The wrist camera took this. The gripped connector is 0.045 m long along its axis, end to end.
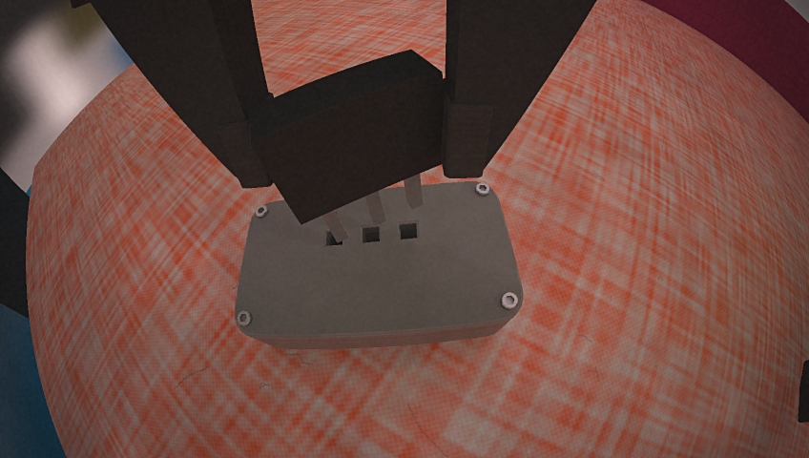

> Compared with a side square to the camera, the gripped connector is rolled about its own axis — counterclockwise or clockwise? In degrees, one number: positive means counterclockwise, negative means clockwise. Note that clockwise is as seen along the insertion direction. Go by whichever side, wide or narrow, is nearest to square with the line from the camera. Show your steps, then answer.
Across its leading end, its midline runs from (335, 238) to (420, 200)
Square to the camera, that would run from (334, 233) to (422, 205)
So it's rolled about 8° counterclockwise
Final answer: 8

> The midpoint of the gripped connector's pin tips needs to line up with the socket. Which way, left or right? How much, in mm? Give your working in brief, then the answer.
Leading end at (378, 219), socket at (370, 233)
Gap along the axis ≈ 7.8 mm
Pushed straight in, it lands at (381, 232)
Its miss has a component of 11.0 px right
Scale that way ≈ 3.15 px/mm
Offset = 11.0 / 3.15 = 3.5 mm
Final answer: 3.5 mm left

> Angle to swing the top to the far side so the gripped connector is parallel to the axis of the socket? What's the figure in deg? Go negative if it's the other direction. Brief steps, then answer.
If it were straight, the gripped connector would be seen about 34° from end-on
It's seen about 36° from end-on
Its top leans 36 - 34 = 2° to the far side, so its leading end points to the near side
Final answer: -2

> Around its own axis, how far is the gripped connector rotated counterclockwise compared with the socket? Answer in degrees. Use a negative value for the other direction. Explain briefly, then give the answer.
Across its leading end, its midline runs from (335, 238) to (420, 200)
Matched to the socket, that would run from (333, 224) to (425, 213)
So it's rolled about 21° counterclockwise
Final answer: 21

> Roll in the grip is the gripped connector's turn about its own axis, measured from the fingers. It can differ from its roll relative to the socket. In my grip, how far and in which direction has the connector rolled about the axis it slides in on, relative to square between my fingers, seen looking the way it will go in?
24° counterclockwise

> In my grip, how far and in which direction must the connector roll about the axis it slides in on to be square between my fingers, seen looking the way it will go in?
24° clockwise

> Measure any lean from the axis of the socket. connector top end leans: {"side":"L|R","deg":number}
{"side":"L","deg":2}

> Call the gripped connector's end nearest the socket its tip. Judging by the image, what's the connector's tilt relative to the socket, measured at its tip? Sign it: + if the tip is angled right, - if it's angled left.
2°
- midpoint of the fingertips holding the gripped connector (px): (357, 161)
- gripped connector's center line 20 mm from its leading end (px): (364, 172)
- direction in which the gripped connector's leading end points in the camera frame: [0.10, 0.54, 0.84]
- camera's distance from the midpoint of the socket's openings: 9.7 cm
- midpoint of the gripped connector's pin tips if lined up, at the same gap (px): (366, 220)
